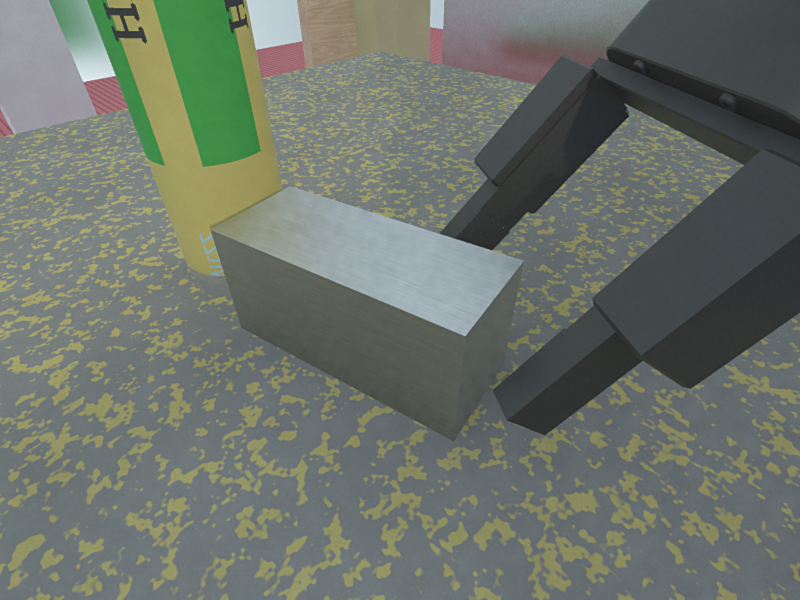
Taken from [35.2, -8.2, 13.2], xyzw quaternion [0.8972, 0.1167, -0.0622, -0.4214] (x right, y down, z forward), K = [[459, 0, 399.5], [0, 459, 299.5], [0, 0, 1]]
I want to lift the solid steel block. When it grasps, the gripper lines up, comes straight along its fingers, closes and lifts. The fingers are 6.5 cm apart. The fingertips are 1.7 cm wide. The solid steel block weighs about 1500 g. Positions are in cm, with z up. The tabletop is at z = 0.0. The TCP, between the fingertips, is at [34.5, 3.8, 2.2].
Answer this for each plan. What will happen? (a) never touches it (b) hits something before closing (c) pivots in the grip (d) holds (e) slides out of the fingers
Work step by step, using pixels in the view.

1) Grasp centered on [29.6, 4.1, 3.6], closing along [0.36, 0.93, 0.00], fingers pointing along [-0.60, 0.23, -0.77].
Open fingertips: [276, 320] and [398, 231]
Their height above the table: 3.6 cm
Way in: clear.
The fingers overlap it by 2.3 cm from their tips.
Width at the pads: 4.1 cm
Once gripped, the pads press on it head-on.
Weight: about 1500 g
Center of mass: [362, 299]
The pads can hold that.
Answer: d
